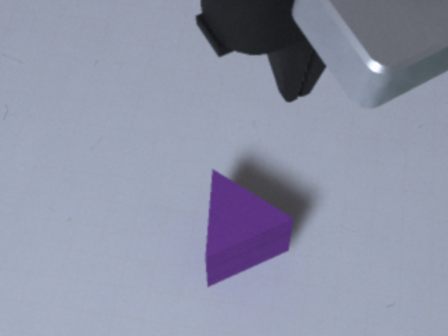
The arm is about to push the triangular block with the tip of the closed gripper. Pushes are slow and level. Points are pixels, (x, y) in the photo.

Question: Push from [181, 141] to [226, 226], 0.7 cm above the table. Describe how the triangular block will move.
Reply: It slides along with almost no turn.
